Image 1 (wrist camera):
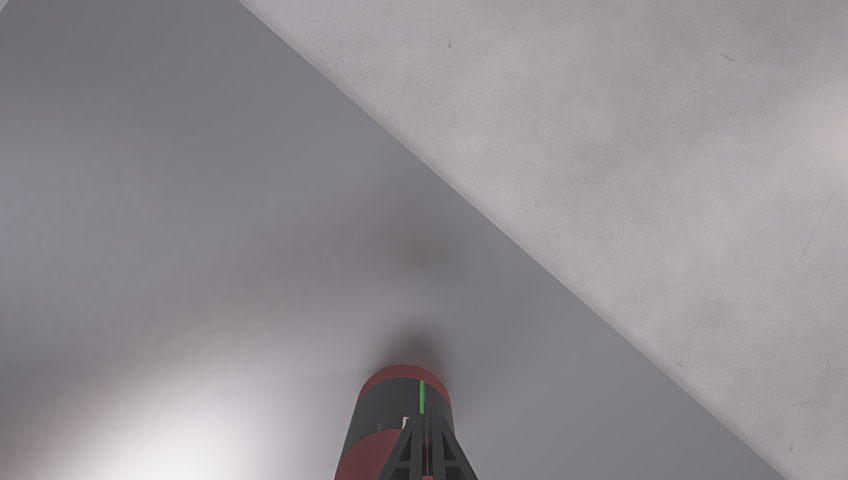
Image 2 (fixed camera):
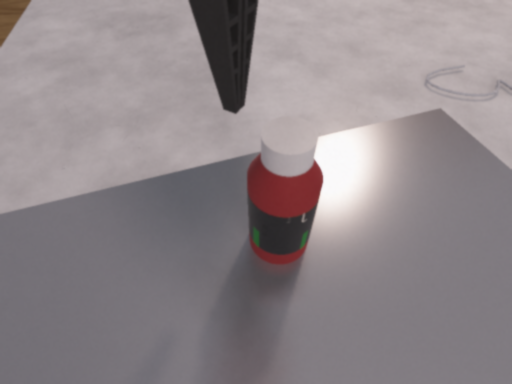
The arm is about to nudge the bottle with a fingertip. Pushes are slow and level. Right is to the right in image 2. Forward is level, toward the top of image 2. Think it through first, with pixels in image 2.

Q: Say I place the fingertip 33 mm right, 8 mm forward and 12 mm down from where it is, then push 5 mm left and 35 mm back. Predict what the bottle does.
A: Center of mass: [282, 202]
Path: [290, 115] to [285, 157]
The push is 84 mm up, and the edge of the base is 22 mm past the center of mass.
Tipping takes table friction over about 0.3, and most tables have more.
Answer: It starts to tip over.
